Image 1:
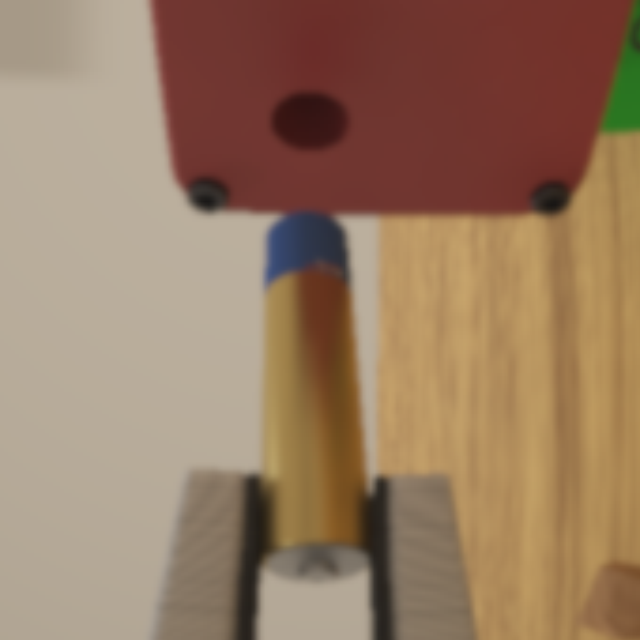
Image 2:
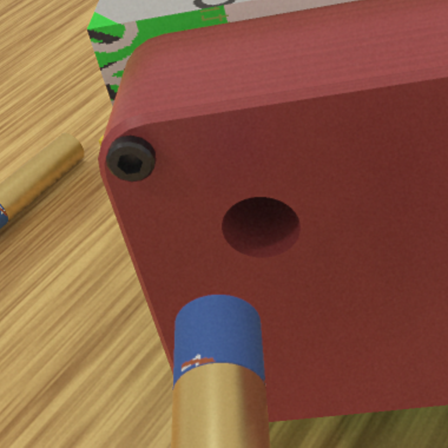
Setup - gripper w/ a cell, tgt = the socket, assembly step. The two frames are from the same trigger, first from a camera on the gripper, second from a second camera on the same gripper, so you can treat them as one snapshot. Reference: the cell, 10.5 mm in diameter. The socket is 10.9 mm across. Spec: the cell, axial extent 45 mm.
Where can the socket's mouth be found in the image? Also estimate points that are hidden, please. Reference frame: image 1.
(310, 122)
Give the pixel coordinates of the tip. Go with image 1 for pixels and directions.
(306, 238)
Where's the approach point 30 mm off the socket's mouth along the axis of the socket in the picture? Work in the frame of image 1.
(303, 299)
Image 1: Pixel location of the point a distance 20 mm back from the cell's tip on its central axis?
(310, 365)
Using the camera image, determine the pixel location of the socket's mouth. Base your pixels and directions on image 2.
(261, 227)
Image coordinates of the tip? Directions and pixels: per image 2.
(217, 322)
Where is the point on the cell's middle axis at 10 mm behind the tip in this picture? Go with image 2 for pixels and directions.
(219, 391)
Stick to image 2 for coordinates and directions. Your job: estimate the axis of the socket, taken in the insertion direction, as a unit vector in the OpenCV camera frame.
[0.05, -0.52, 0.85]
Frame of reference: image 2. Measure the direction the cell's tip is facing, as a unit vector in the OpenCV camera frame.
[-0.02, -0.55, 0.84]
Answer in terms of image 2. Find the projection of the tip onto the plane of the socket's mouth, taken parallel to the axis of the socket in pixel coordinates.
(224, 232)
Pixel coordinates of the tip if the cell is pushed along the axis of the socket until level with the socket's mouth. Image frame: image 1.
(310, 149)
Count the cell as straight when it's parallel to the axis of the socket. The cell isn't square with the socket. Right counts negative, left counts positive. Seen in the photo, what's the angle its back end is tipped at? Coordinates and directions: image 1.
-3°
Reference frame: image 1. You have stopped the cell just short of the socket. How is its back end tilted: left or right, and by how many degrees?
Right, 3°
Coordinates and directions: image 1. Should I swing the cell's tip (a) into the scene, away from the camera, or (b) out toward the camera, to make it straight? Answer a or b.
b
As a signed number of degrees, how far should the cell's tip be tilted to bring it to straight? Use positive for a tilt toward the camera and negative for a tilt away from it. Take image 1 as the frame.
+4°
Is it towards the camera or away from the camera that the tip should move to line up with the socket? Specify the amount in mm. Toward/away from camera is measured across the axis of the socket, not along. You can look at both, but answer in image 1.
5 mm towards
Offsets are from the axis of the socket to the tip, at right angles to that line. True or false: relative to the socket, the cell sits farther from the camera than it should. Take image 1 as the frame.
True
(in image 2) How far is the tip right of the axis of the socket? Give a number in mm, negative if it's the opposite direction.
-5
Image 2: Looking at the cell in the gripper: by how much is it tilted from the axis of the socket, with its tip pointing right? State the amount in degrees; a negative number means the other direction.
-4
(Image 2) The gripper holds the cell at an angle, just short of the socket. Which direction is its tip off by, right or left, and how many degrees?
Left, 4 degrees
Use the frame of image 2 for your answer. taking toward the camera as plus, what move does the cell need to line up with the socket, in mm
+1 mm
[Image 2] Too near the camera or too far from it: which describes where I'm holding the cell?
Too far from it.
